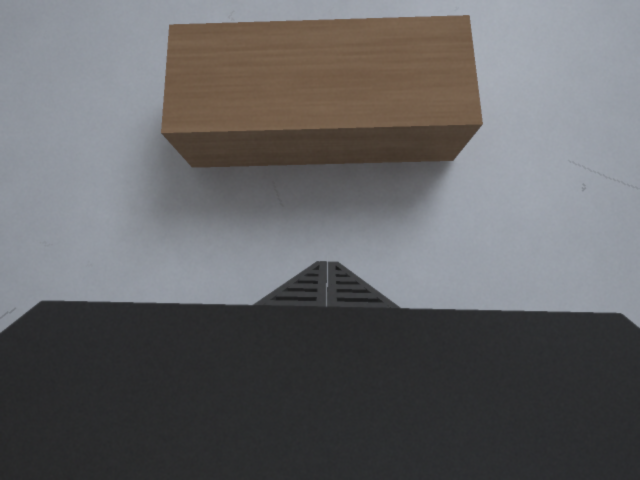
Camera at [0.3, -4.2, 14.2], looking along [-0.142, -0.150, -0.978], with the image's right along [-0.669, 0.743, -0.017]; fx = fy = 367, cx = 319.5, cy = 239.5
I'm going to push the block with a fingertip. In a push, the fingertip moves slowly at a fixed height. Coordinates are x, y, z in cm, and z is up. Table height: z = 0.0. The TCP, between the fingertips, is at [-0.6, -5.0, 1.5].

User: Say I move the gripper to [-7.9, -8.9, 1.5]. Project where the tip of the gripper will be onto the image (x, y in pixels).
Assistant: [376, 75]

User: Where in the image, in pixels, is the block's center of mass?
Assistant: [320, 97]

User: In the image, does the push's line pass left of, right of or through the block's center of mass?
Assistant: Right of it

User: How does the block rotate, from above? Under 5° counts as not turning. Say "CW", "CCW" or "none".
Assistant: CCW

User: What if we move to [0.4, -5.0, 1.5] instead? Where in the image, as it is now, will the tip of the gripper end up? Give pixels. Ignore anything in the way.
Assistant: [307, 303]
